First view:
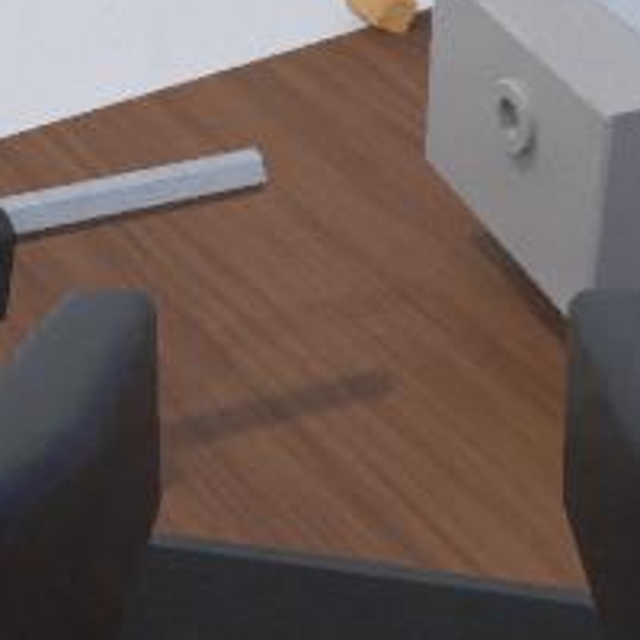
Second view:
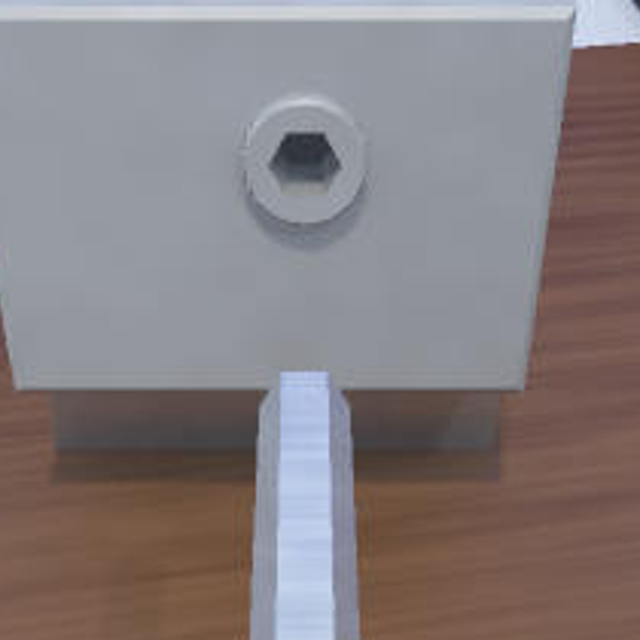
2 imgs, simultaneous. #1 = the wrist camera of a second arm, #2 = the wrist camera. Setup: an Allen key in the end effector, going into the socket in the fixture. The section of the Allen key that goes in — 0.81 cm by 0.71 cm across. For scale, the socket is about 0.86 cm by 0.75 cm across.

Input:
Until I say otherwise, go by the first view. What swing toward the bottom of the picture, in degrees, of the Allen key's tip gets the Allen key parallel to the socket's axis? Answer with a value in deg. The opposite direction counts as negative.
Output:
0

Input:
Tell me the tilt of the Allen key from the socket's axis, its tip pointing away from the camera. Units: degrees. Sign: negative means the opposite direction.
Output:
0

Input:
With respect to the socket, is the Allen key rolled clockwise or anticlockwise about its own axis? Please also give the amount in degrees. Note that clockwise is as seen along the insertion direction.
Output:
0 degrees

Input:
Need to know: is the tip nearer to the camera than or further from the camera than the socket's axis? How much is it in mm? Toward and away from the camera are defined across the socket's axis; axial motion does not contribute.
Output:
further, 0.1 mm

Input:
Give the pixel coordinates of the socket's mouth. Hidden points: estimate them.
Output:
(508, 118)

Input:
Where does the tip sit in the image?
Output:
(260, 169)

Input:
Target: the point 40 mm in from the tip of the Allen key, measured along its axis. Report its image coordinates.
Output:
(40, 215)

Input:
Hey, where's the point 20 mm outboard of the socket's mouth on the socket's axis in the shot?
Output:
(412, 138)

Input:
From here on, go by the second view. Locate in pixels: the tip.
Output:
(304, 403)

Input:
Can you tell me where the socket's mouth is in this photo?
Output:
(305, 166)

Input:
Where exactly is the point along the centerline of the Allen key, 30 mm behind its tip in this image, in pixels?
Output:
(304, 626)

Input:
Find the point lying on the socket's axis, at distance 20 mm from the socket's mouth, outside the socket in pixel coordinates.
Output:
(305, 246)

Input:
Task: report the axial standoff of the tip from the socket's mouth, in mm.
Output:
50.0 mm

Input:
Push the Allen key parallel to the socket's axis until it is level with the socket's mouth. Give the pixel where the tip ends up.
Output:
(304, 166)

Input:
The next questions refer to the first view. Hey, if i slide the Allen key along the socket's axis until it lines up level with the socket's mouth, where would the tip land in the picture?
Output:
(508, 118)
